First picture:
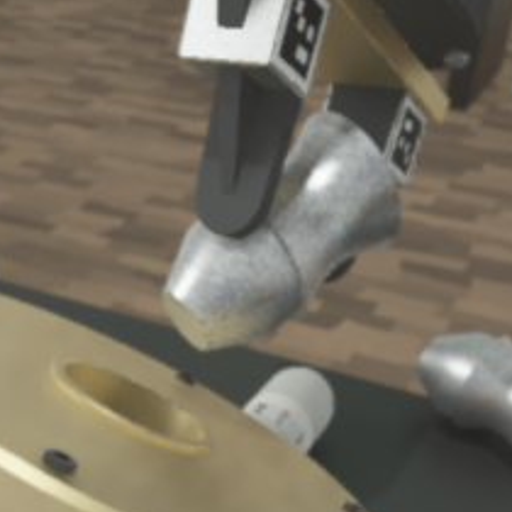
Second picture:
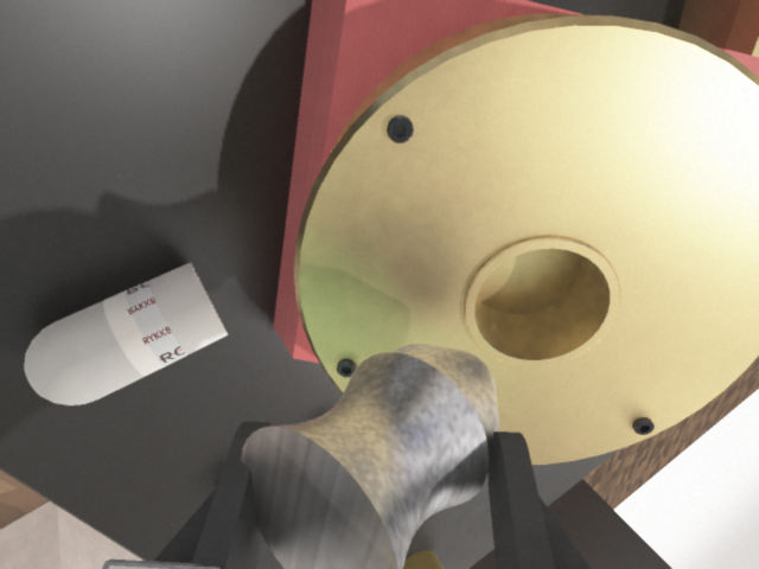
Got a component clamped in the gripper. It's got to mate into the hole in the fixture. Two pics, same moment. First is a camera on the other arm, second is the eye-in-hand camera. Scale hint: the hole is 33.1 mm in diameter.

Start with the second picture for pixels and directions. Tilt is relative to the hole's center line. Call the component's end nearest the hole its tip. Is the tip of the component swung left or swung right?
It's swung right.
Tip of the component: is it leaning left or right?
Right.
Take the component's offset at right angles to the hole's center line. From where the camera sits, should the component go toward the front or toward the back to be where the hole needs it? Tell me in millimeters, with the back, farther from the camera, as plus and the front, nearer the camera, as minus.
-3.3 mm
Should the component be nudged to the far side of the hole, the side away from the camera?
No
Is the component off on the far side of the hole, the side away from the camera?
Yes
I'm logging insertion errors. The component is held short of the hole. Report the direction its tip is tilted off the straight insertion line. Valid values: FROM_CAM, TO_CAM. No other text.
FROM_CAM
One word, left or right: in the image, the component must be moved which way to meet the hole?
right
